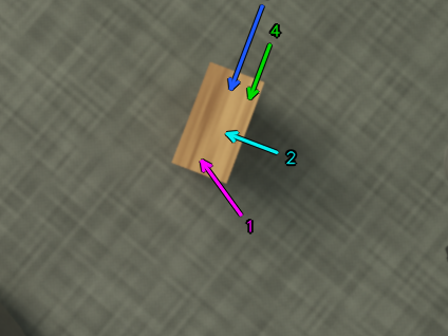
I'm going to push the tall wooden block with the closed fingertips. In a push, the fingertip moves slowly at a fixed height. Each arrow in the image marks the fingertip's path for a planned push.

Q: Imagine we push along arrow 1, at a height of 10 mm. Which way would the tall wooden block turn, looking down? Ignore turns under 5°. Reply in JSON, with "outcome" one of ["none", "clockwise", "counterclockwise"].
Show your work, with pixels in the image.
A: The push goes from (240, 214) to (202, 161).
In the image, it goes mostly up.
The center of mass is at (216, 126).
The push's line passes left of the center of mass.
Pushing up, left of the center of mass, turns it clockwise.
Answer: {"outcome": "clockwise"}
